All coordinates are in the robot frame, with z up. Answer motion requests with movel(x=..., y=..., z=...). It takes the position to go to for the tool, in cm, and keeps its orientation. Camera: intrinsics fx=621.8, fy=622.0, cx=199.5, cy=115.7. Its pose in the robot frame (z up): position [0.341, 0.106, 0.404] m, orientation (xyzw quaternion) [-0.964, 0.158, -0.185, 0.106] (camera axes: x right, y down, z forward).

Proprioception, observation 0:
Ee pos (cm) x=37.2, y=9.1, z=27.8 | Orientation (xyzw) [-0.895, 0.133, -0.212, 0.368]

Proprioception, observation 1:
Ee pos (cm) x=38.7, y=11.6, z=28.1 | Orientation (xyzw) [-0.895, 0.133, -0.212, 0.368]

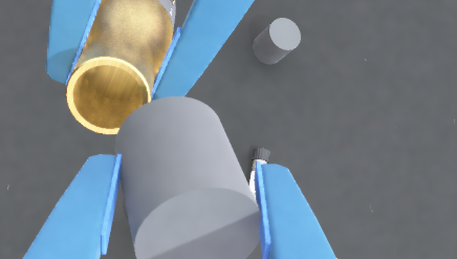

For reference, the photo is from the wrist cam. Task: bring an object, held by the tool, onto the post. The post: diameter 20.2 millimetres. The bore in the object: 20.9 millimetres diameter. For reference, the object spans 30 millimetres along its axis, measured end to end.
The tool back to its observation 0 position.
movel(x=37.2, y=9.1, z=27.8)
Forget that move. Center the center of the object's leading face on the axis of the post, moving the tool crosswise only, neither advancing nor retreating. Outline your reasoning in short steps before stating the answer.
Now at x=38.7, y=11.6, z=28.1
Move by x=-1.3, y=1.0, z=-0.1
x: 38.7 - 1.3 = 37.4
y: 11.6 + 1.0 = 12.6
z: 28.1 - 0.1 = 28.0
Answer: movel(x=37.4, y=12.6, z=28.0)
